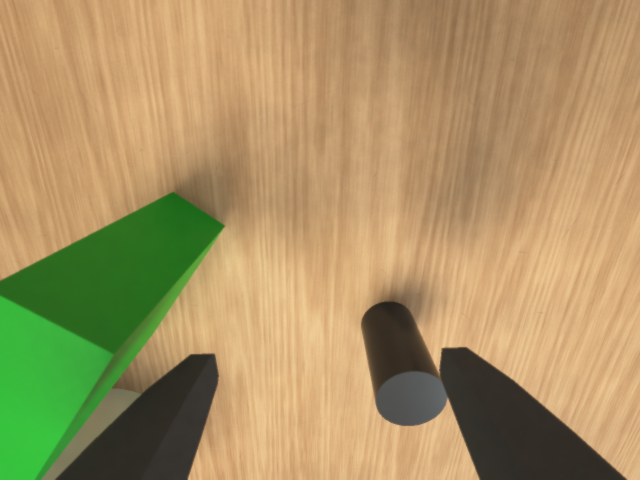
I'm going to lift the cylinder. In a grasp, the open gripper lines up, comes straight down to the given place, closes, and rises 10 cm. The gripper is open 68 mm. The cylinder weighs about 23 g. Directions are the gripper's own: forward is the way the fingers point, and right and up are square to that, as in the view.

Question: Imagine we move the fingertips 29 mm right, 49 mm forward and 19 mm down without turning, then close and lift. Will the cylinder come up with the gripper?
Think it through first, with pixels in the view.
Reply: Open fingertips: (316, 321) and (463, 318)
Their height above the table: 10 mm
Way in: clear.
The fingers overlap it by 37 mm from their tips.
Width at the pads: 26 mm
Once gripped, the pads press on it head-on.
Weight: about 23 g
Center of mass: (397, 356), 10 mm horizontally from the middle of where it's gripped
The pads can hold that.
Answer: Yes.

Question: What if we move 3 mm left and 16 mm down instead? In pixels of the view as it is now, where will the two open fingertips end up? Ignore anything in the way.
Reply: (215, 405) and (426, 400)

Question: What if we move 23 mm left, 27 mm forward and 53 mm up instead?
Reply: (146, 178) and (355, 171)

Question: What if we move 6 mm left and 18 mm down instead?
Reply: (207, 408) and (417, 403)

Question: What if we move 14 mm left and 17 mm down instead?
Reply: (182, 407) and (392, 402)

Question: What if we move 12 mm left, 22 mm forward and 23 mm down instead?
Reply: (211, 371) and (384, 366)

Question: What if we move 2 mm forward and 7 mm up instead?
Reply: (216, 343) and (441, 337)
